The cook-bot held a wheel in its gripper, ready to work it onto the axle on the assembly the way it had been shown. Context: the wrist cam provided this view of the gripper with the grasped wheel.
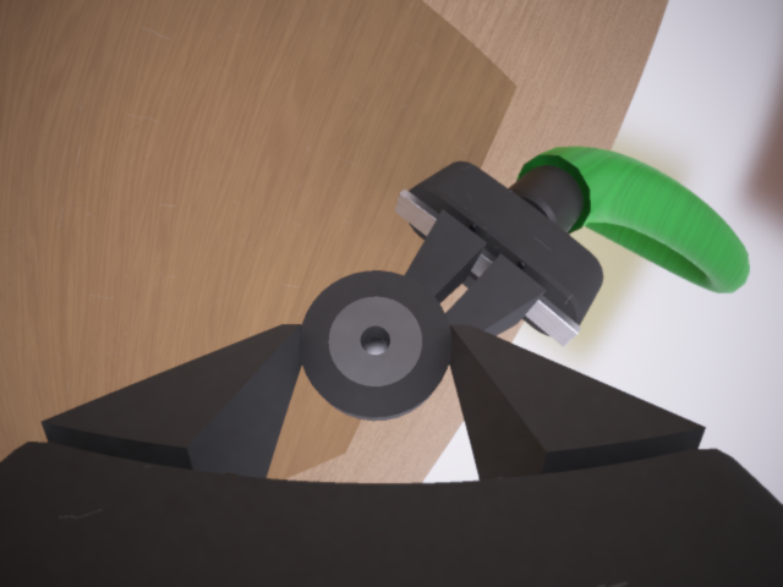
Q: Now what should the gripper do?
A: It's lined up and straight, so guide it straight on.
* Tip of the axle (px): (375, 350)
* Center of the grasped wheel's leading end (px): (376, 350)
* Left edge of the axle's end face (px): (362, 350)
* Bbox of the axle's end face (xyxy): [362, 338, 388, 363]
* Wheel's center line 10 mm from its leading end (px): (375, 343)
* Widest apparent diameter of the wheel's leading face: 140 px
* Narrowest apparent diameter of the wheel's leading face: 134 px
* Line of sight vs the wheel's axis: 15°
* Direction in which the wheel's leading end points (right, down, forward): [-0.01, 0.38, 0.93]
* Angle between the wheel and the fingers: 37°
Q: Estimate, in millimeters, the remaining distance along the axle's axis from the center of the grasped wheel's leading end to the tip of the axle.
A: Can't tell exactly from nearly end-on: roughly 0 to 14 mm. A side view would settle it.
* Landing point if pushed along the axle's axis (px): (376, 351)
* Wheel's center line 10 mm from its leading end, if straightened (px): (375, 343)
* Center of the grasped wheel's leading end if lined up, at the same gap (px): (375, 350)
